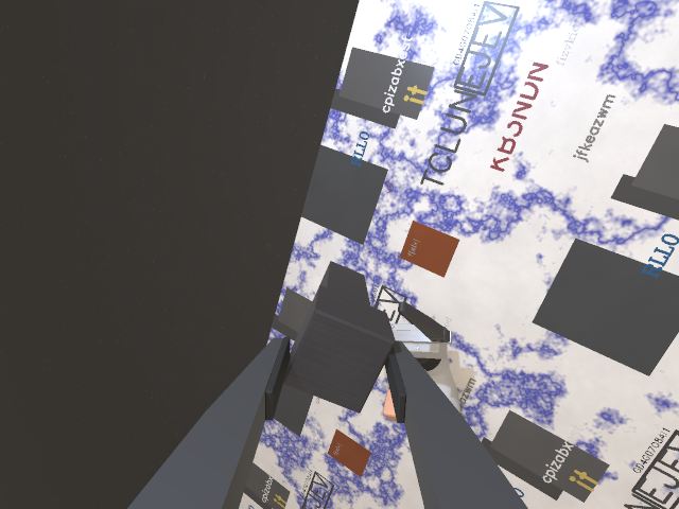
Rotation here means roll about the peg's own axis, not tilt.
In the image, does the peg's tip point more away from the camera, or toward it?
away
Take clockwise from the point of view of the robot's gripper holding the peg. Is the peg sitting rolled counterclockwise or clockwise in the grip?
clockwise
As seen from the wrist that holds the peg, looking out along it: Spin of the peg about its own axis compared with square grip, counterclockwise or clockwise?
clockwise
